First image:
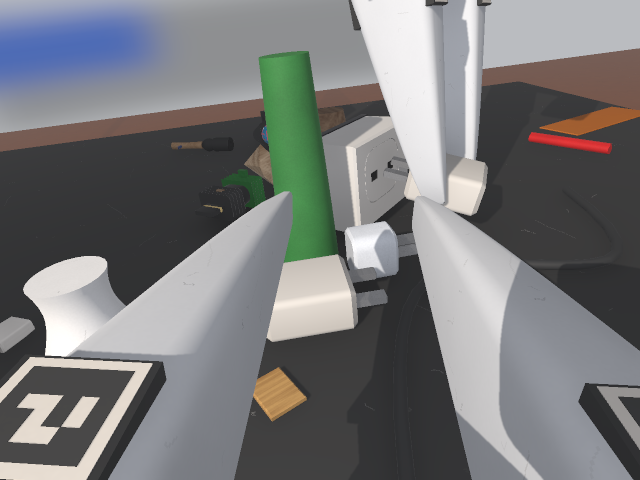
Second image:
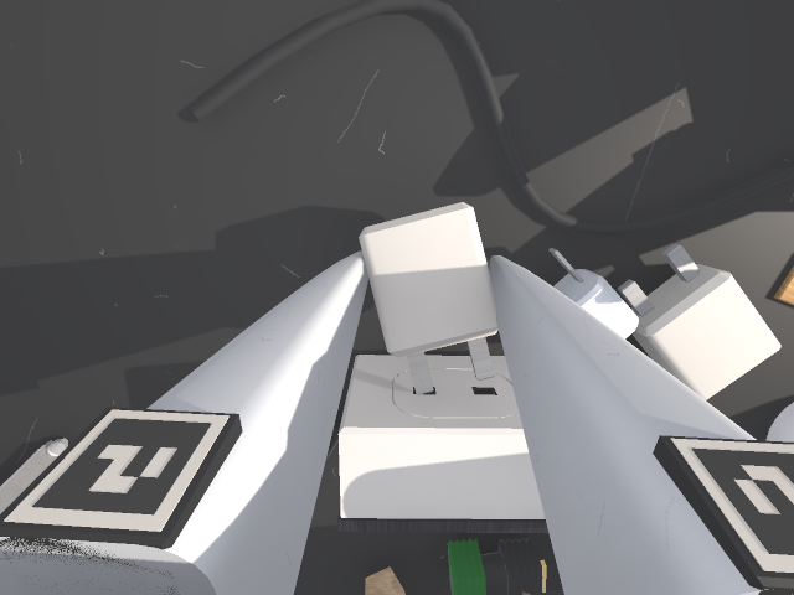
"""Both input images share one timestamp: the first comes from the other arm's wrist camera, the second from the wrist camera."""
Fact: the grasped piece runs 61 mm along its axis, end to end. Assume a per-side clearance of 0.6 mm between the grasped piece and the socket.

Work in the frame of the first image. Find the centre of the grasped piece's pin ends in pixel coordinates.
(388, 165)
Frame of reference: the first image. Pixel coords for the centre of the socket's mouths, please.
(382, 170)
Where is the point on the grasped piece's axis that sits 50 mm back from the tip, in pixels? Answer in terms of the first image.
(464, 185)
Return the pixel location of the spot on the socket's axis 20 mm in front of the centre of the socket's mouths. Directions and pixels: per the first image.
(410, 173)
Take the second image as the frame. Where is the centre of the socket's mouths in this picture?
(454, 390)
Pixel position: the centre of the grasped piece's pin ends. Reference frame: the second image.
(455, 385)
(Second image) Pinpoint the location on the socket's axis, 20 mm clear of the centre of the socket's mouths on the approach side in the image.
(457, 339)
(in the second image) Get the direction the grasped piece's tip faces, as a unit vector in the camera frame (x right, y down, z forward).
[0.24, 0.97, 0.03]
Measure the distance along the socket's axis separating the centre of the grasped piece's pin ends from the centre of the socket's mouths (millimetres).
4.0 mm
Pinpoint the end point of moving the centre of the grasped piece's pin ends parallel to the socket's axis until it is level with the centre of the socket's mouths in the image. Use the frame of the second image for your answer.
(454, 395)
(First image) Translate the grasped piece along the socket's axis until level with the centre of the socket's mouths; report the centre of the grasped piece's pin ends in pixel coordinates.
(382, 165)
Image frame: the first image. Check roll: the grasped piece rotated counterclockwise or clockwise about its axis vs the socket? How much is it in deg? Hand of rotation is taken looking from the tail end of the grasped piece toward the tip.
clockwise, 1 degree
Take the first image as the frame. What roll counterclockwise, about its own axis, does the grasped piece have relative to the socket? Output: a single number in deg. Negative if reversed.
-1
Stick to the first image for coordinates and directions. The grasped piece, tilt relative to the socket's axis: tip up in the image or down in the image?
up
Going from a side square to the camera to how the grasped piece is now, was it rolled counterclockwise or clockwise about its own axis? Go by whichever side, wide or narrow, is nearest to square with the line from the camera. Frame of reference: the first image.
counterclockwise
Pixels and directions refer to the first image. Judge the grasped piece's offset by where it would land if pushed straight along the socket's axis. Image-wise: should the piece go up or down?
Down
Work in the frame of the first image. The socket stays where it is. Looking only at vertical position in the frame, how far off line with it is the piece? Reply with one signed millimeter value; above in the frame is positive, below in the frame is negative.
+3.3 mm
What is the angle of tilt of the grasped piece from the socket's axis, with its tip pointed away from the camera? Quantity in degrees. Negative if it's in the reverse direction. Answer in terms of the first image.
-19
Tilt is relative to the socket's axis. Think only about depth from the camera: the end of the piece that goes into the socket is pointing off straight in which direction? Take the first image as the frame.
Toward the camera
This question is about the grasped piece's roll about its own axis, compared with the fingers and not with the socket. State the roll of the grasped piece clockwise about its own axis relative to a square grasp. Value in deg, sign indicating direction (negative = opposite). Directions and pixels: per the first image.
0
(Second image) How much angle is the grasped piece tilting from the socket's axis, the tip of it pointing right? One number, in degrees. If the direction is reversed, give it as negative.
17
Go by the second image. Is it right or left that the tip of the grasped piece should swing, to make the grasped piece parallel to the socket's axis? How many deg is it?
left, 17 degrees
